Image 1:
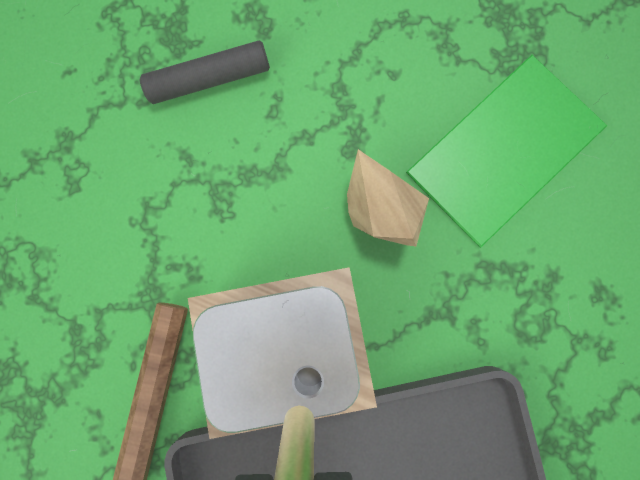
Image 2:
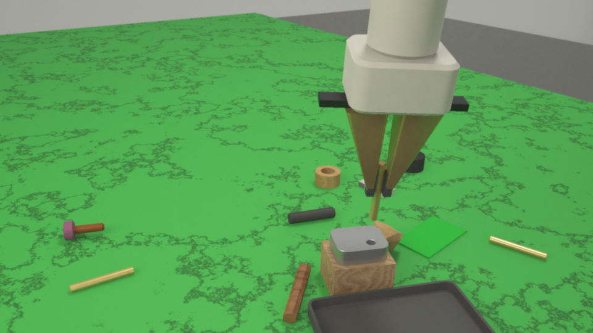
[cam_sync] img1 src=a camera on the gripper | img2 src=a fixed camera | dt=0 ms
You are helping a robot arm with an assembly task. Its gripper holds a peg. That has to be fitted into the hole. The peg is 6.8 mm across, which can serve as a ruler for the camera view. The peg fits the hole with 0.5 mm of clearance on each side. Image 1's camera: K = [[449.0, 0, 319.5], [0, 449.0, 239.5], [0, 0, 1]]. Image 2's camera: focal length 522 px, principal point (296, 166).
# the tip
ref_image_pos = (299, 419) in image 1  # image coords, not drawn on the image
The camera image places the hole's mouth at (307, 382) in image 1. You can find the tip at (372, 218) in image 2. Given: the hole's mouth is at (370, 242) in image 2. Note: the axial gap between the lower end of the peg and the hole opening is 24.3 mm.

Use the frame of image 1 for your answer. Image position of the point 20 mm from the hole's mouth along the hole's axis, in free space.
(303, 399)
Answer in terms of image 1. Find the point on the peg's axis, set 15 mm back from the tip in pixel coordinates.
(296, 451)
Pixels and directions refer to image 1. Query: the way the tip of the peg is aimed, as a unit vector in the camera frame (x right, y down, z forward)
[-0.01, -0.01, 1.00]
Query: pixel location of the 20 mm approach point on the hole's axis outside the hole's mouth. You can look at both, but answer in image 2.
(372, 221)
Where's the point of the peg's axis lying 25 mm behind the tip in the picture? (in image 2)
(377, 193)
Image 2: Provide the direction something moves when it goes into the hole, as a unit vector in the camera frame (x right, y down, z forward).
[-0.02, 0.91, 0.42]
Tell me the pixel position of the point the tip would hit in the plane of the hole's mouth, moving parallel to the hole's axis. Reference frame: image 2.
(370, 244)
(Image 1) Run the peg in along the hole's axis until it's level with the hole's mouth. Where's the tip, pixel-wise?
(305, 394)
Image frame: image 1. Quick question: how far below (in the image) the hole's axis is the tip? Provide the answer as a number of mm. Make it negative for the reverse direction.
3.4
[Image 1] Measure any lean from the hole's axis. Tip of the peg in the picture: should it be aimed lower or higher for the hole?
lower
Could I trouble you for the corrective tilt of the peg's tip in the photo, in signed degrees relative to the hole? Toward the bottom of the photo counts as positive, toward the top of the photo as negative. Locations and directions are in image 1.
+7°
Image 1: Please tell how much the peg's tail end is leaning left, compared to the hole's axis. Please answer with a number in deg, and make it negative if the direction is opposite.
-2
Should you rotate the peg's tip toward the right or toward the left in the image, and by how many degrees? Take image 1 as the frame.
Toward the right, 2°
